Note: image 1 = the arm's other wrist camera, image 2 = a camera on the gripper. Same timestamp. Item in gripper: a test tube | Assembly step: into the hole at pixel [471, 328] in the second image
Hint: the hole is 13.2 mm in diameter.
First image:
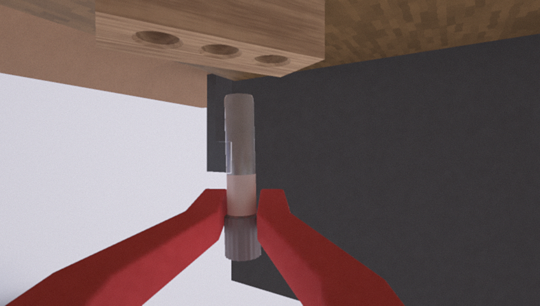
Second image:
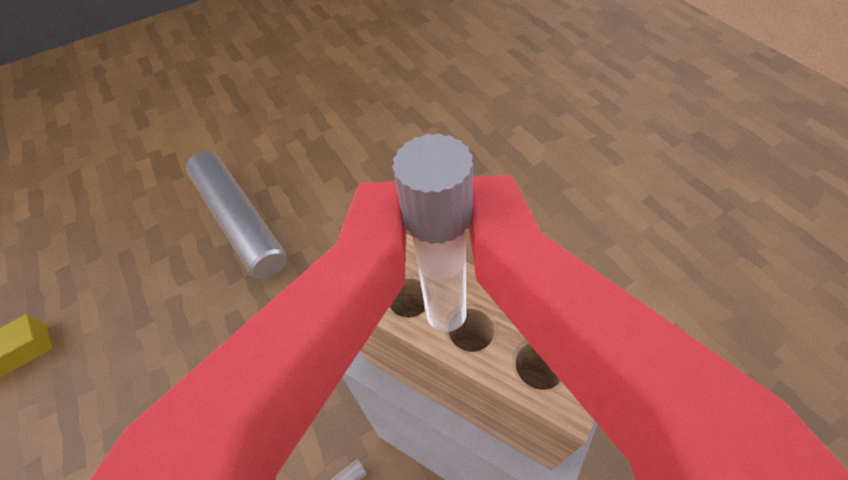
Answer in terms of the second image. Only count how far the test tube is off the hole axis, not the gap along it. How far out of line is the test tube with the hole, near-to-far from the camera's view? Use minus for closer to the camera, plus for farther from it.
-3.7 mm

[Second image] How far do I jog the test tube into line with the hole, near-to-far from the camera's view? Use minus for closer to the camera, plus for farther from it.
+3.7 mm

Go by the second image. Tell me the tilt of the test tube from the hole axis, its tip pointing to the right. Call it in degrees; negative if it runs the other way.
+2

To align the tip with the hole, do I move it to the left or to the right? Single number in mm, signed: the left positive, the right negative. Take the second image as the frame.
-6.8

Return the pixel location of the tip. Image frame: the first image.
(238, 95)

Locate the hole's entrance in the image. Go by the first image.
(220, 52)

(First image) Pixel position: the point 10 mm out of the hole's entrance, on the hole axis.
(220, 80)

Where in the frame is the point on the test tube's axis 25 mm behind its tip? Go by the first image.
(240, 168)

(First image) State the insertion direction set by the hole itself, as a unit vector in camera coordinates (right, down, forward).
[0.00, -1.00, -0.01]

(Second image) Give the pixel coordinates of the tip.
(446, 314)

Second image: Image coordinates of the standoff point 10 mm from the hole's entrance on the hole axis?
(472, 313)

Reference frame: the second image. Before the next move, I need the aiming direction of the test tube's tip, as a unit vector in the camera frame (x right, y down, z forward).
[0.08, 0.57, 0.82]

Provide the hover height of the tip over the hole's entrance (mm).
16.2

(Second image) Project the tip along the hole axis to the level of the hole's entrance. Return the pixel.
(447, 339)

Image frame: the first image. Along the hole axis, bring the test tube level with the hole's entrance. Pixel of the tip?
(239, 49)

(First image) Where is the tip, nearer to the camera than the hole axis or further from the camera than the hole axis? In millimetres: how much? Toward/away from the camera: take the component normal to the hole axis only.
4.2 mm nearer

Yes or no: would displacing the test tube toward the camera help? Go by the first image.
No

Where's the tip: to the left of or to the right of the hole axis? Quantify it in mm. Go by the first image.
6.5 mm right

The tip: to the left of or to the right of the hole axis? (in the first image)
right
